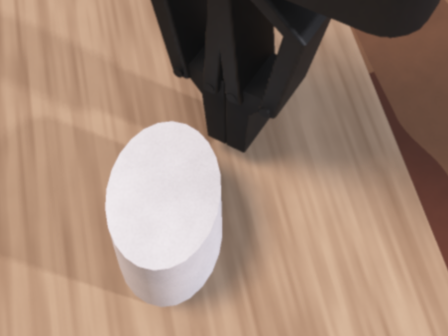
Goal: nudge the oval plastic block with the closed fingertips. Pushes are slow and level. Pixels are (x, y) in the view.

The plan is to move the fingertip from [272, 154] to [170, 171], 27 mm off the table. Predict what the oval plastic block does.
It slides, and turns counterclockwise by about 35° (seen from above).
